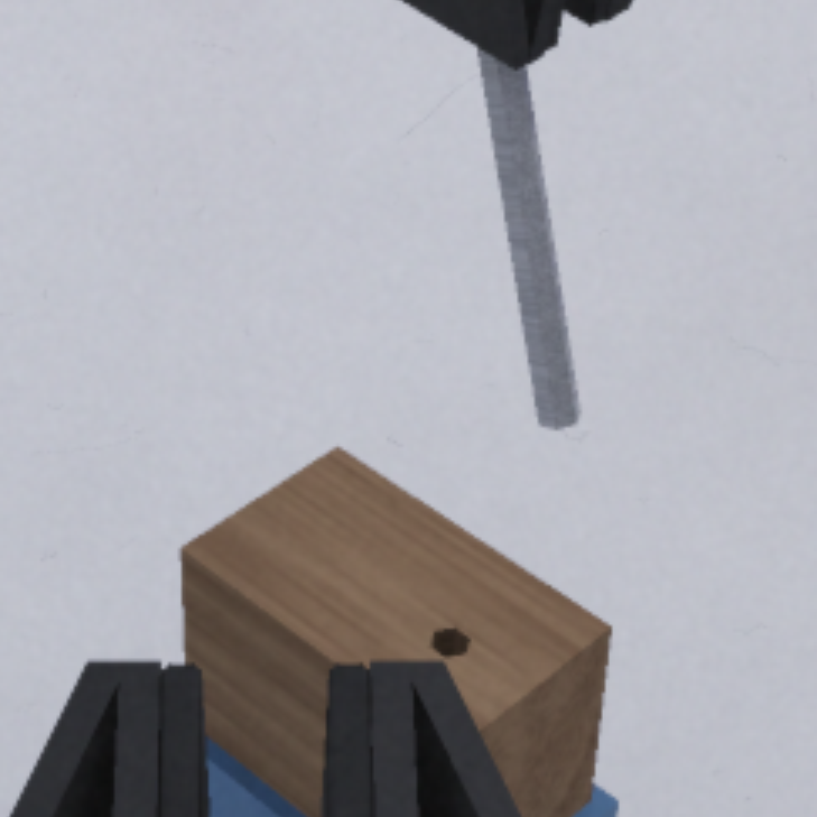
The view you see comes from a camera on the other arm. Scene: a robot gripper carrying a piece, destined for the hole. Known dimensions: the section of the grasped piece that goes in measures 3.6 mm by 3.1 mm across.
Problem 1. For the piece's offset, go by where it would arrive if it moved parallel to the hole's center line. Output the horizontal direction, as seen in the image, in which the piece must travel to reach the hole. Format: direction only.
left
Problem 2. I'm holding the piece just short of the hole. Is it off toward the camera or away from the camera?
It's off toward the camera.
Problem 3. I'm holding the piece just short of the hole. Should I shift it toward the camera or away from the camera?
I should shift it away from the camera.
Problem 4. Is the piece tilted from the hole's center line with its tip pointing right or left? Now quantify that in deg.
Right, 12.7 degrees
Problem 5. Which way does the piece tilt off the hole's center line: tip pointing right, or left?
Right
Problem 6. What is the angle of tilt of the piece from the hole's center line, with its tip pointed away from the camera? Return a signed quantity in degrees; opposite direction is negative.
-15.1
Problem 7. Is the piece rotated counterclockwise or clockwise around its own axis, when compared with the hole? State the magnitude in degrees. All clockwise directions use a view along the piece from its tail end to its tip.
Unclear from this view: probably between 18.0 degrees clockwise and 10.0 degrees counterclockwise. A closer look or another angle would help.
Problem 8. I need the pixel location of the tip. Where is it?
[560, 421]
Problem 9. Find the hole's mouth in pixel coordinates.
[449, 642]
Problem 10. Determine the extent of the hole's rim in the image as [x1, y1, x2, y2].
[429, 628, 470, 657]
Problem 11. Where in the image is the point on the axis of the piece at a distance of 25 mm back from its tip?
[512, 121]
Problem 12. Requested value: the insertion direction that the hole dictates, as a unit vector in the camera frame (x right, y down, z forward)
[0.00, 0.81, 0.58]
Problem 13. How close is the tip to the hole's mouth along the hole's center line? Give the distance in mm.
31 mm
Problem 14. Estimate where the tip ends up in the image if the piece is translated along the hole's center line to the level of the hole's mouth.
[534, 698]
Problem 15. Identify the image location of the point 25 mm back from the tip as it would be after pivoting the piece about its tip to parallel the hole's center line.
[585, 156]
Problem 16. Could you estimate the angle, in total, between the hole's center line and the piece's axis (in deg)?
19.6 degrees
